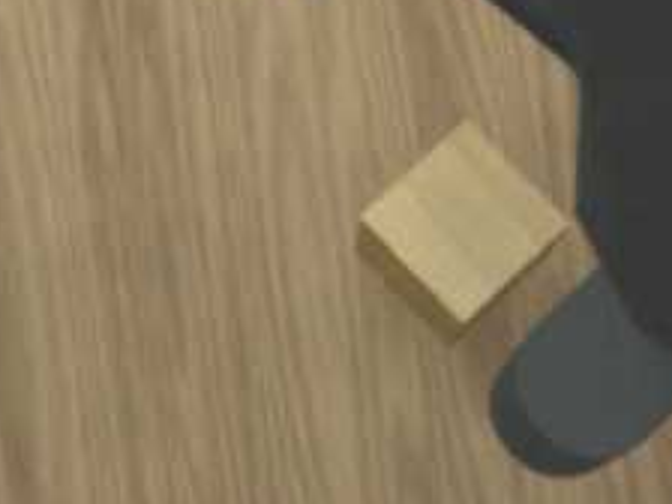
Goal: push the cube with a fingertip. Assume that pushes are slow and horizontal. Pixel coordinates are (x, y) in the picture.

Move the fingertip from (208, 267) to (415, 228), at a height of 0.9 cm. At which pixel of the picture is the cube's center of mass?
(457, 237)

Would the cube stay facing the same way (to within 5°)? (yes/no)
no
